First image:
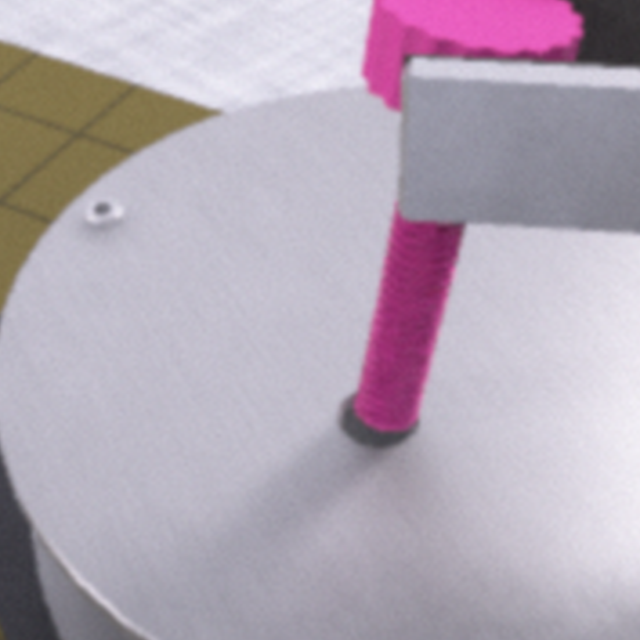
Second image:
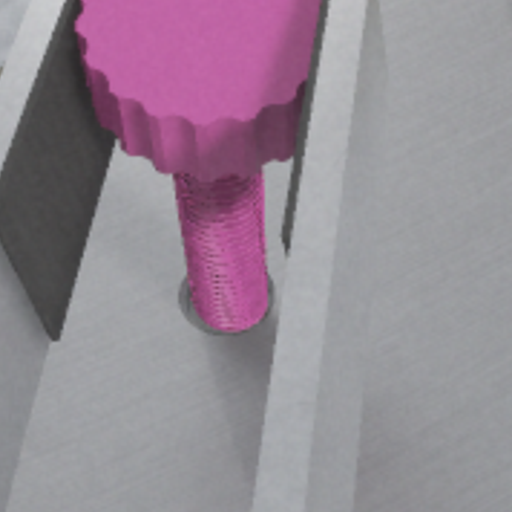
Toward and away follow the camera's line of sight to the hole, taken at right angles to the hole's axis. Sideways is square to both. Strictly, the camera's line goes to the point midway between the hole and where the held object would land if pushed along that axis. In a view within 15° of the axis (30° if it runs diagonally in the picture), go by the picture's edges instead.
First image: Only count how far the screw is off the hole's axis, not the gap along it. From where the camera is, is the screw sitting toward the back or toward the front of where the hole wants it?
back
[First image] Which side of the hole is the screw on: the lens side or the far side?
the far side
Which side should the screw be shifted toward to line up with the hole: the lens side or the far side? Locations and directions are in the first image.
the lens side
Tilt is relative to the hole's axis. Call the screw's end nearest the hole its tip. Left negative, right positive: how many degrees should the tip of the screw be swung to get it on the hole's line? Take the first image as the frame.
6°
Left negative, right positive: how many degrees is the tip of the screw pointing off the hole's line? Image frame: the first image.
-6°
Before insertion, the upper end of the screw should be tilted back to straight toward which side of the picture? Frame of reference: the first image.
Left
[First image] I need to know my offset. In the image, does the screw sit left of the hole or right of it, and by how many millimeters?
Right of it, 1.1 mm
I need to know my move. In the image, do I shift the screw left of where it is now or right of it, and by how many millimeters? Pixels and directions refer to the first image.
Left of it, 1.1 mm
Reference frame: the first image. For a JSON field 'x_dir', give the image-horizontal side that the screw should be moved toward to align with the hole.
left
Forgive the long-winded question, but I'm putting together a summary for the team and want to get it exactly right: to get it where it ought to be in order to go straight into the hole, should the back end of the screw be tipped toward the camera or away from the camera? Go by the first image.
Toward
